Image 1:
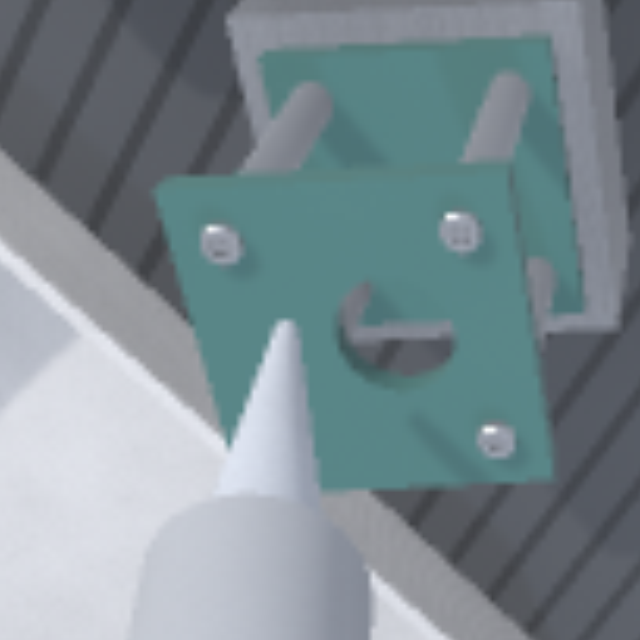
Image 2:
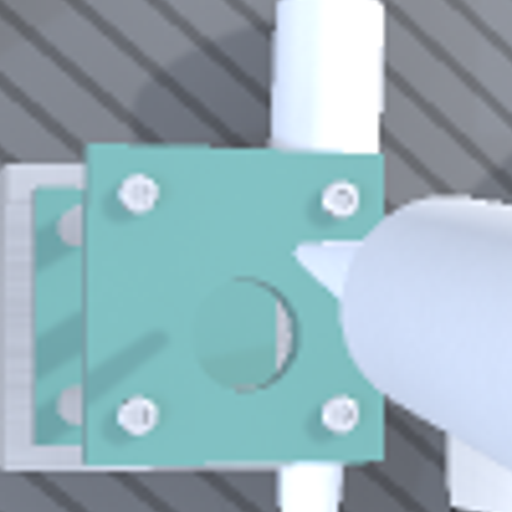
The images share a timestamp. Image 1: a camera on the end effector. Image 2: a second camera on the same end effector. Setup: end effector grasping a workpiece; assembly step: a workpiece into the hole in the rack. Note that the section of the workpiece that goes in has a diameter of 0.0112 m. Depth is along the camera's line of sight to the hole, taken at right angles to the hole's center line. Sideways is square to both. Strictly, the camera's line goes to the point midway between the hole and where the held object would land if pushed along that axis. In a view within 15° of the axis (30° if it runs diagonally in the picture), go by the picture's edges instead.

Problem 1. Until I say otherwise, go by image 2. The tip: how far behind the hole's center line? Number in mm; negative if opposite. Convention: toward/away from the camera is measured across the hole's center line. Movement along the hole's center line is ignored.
6

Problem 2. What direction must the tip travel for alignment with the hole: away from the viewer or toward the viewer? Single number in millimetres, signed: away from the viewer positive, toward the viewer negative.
-6

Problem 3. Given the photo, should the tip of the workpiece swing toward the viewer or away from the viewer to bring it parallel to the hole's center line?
Toward

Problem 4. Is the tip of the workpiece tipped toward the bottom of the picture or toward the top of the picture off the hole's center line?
Up

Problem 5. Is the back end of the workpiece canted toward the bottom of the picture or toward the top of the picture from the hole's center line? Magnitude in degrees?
8 degrees down

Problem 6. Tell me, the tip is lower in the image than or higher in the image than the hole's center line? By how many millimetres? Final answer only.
8 mm higher
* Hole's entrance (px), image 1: (395, 335)
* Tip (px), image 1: (287, 331)
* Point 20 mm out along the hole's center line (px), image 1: (362, 420)
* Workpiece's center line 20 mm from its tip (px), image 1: (276, 425)
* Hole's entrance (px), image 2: (246, 335)
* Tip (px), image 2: (305, 253)
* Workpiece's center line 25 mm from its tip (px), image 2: (368, 276)
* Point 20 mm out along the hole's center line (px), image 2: (295, 332)
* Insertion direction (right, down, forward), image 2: [-0.30, -0.03, 0.95]
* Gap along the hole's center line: 8 mm
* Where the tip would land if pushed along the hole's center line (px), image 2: (284, 257)
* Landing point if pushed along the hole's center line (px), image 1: (303, 299)
